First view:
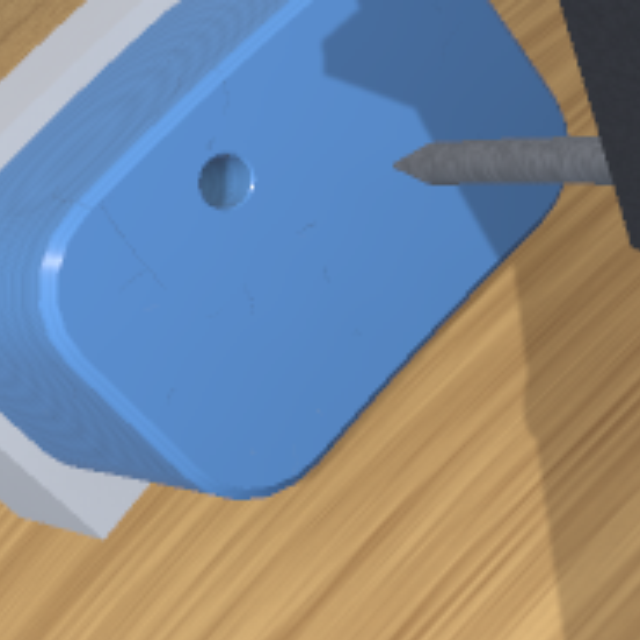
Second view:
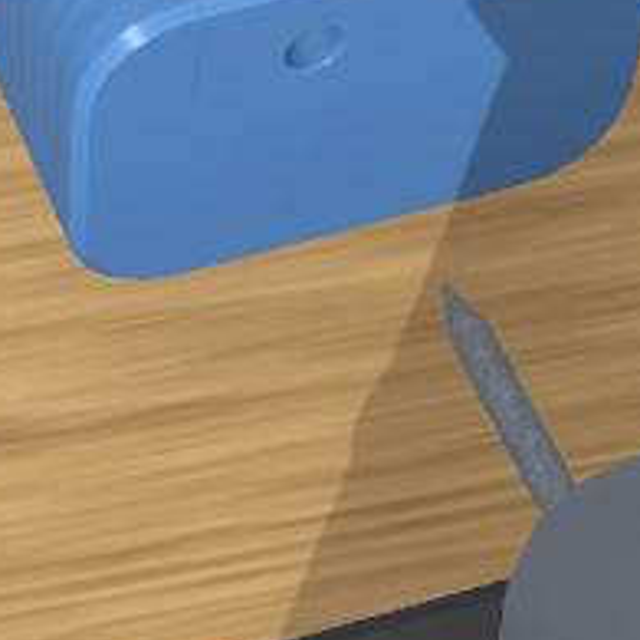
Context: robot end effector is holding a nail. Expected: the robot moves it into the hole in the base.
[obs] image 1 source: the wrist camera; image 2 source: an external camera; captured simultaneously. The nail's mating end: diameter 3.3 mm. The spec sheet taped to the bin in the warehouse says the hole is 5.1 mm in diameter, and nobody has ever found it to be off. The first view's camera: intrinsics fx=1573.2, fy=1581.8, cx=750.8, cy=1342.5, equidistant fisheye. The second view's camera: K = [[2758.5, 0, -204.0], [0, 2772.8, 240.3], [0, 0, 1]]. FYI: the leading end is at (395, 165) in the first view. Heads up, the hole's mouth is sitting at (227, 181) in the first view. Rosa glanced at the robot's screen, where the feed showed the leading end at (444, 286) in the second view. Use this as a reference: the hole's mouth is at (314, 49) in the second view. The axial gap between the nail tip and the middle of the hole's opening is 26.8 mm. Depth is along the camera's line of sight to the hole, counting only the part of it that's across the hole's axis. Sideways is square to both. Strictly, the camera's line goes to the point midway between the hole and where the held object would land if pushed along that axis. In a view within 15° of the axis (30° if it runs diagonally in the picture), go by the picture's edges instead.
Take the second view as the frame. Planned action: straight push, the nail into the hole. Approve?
Yes. It's lined up and straight, so push it straight in.

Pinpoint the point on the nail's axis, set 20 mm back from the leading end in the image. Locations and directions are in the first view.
(566, 160)

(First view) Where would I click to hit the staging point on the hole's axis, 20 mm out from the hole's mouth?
(347, 168)

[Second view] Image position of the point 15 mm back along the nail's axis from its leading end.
(524, 436)

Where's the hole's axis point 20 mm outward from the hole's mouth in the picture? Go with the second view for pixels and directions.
(409, 222)

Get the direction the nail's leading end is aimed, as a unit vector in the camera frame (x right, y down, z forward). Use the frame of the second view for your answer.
[-0.26, -0.75, 0.61]

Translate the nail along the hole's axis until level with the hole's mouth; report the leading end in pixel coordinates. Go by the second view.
(314, 49)

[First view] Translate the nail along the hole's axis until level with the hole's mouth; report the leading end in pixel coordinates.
(227, 181)
